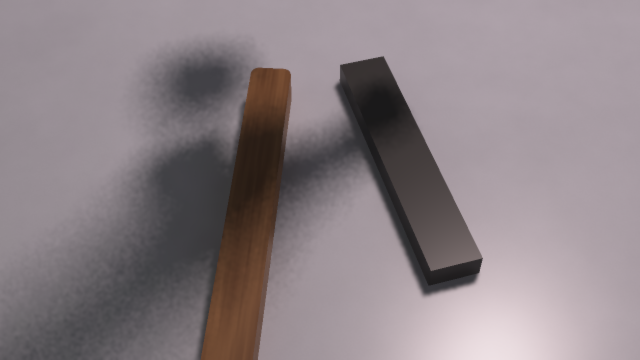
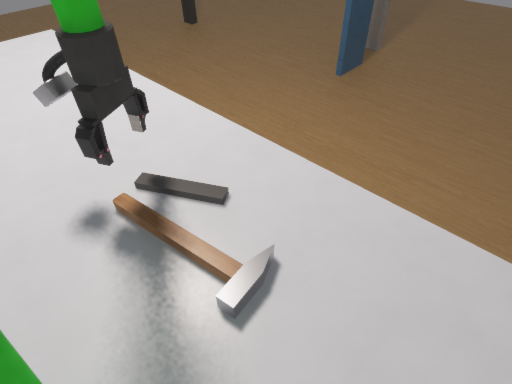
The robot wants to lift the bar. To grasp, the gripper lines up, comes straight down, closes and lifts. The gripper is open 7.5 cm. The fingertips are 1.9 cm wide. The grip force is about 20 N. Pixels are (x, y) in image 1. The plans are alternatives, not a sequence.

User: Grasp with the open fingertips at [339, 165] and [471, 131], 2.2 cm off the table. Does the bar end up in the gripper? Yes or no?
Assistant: No

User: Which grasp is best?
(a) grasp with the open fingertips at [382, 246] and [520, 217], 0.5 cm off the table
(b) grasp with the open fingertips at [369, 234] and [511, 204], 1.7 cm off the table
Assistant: (a)

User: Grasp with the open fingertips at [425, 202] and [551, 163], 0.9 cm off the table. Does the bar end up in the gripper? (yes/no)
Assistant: no
